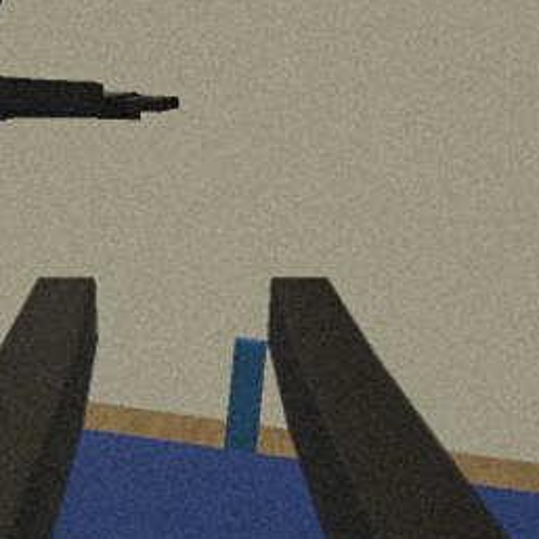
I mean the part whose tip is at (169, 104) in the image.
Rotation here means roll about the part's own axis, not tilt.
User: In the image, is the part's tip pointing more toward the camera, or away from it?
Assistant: Toward
